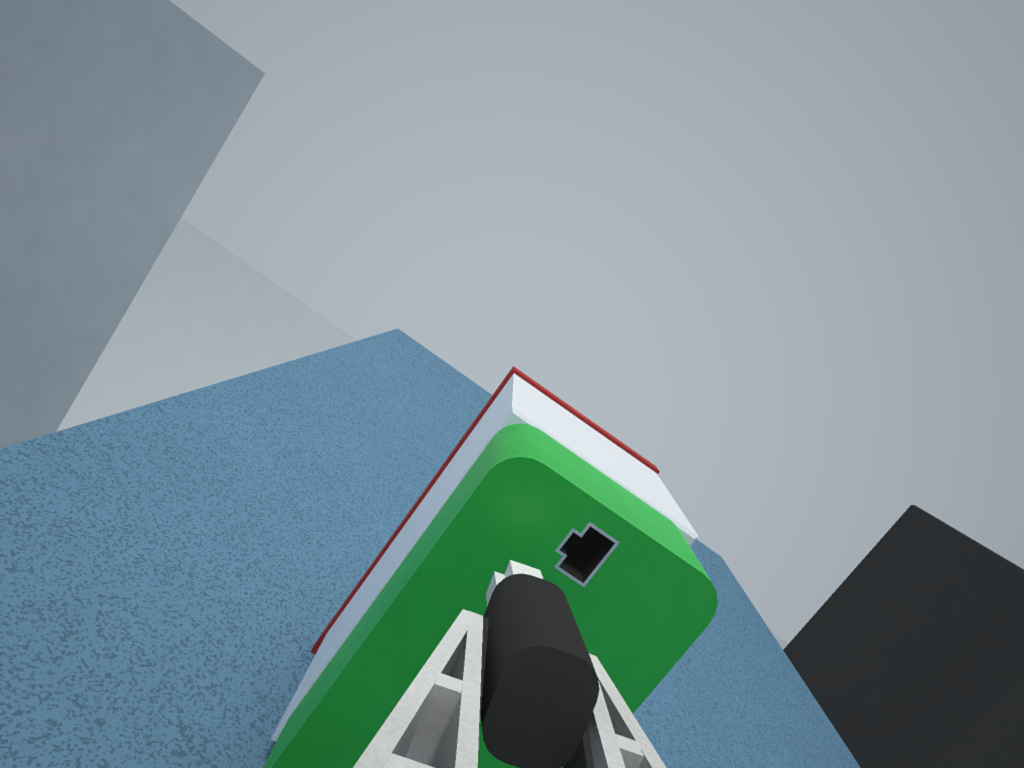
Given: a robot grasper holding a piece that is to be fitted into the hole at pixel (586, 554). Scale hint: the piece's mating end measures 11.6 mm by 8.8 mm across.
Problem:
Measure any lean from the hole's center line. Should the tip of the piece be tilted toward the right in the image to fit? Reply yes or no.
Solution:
yes

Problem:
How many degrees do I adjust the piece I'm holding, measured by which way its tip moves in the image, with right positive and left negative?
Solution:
6°

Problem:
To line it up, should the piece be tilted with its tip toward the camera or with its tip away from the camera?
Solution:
Tilt it 5° with its tip toward the camera.

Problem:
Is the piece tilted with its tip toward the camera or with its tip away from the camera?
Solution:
It's tilted 5° with its tip away from the camera.

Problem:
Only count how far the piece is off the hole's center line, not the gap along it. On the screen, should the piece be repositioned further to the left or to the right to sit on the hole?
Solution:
It should be repositioned further to the right.

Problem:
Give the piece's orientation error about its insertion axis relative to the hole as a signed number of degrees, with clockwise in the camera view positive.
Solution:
-15°
